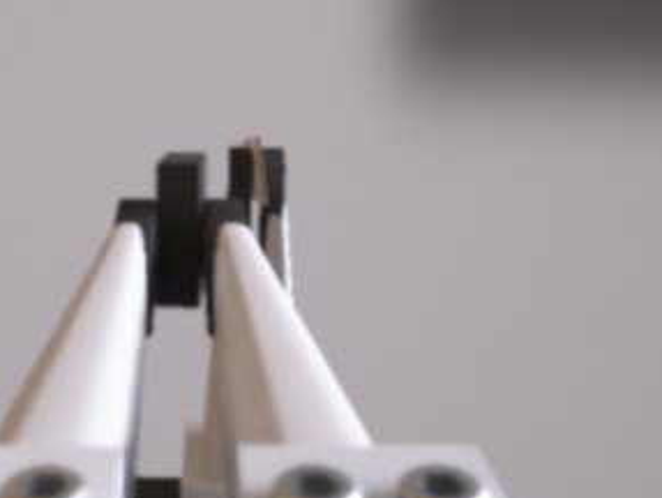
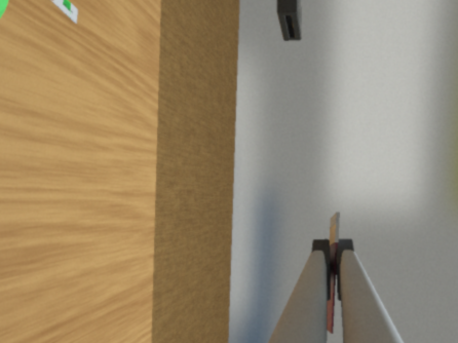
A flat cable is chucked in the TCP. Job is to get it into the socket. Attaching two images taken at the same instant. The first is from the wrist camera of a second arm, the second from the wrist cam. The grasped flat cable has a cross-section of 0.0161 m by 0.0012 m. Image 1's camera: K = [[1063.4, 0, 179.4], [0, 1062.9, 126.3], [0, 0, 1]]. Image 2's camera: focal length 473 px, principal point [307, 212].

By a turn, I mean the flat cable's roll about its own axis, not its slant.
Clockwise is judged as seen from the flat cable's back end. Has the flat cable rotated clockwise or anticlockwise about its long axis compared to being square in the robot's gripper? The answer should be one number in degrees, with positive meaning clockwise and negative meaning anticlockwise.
7
